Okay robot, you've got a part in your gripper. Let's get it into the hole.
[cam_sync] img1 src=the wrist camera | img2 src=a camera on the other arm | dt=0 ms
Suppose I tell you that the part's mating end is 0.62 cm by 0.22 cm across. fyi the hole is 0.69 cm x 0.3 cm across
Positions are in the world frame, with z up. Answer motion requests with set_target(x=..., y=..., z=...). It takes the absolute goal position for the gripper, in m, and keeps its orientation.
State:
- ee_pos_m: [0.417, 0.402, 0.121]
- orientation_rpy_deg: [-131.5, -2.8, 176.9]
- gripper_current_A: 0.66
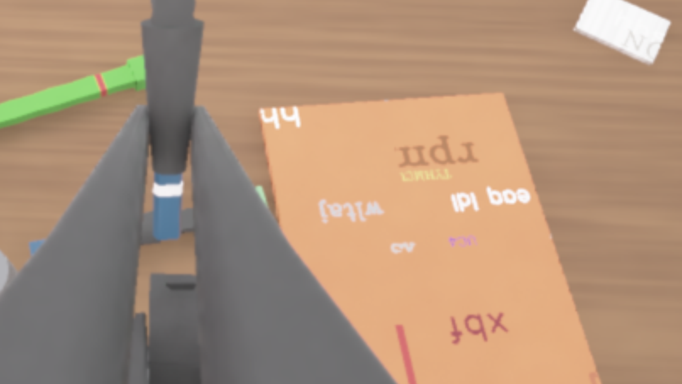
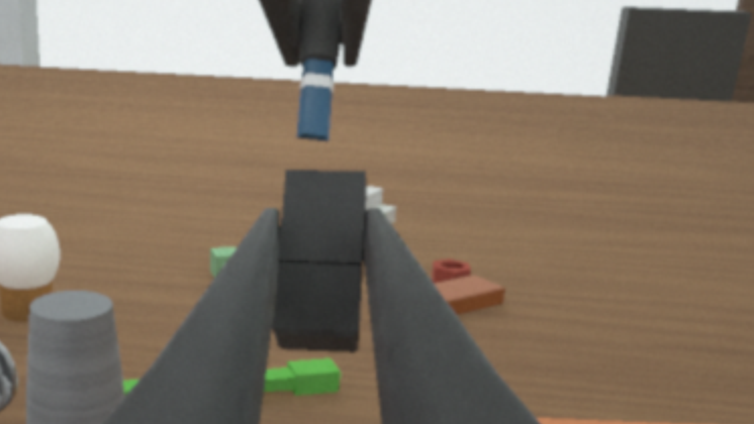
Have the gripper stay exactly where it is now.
set_target(x=0.417, y=0.402, z=0.121)
